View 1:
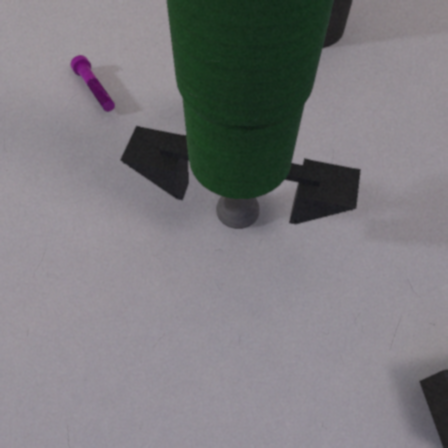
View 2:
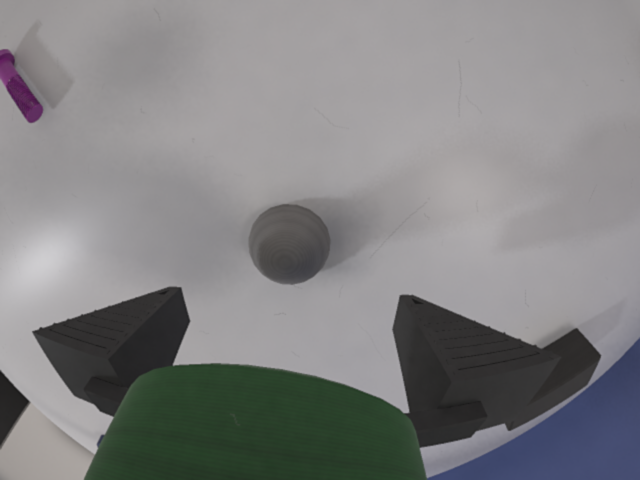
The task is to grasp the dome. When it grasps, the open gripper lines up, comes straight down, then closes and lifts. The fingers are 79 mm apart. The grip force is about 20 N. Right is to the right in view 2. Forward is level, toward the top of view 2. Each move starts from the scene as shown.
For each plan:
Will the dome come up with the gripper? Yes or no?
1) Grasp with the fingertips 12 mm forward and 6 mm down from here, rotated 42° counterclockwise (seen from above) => No
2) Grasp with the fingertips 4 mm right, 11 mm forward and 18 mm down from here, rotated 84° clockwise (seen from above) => No
